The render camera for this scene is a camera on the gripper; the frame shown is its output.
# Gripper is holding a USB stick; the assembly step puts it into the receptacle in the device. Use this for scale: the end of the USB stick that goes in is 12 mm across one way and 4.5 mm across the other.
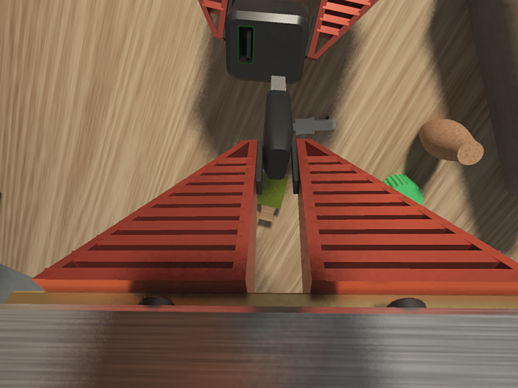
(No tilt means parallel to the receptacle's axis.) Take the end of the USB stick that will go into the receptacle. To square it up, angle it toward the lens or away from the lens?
Toward the lens

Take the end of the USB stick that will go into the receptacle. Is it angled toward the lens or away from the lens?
Away from the lens

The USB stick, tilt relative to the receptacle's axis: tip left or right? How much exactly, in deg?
left, 4°

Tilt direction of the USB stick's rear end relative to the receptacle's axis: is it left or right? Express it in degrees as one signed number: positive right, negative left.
+4

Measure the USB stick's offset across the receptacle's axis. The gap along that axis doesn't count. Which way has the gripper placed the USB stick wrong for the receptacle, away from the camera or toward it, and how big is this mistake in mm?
Away from the camera, 4.6 mm.

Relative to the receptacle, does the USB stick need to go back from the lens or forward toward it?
Forward toward the lens, 4.6 mm.

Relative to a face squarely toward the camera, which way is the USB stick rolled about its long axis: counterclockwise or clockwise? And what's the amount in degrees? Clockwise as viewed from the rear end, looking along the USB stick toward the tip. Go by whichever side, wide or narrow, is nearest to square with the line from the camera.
clockwise, 6°

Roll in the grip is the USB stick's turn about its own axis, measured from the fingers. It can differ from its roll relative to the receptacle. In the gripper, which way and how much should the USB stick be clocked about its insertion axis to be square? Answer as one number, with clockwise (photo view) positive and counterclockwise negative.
-6°

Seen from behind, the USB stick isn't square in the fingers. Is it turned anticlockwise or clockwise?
clockwise

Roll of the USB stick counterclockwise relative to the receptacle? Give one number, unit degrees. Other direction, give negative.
-1
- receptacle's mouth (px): (245, 45)
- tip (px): (276, 93)
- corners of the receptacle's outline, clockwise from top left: (238, 26), (253, 27), (252, 63), (238, 62)
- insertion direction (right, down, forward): [0.11, -0.73, 0.68]
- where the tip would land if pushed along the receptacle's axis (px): (279, 67)
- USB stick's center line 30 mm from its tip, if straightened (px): (268, 151)
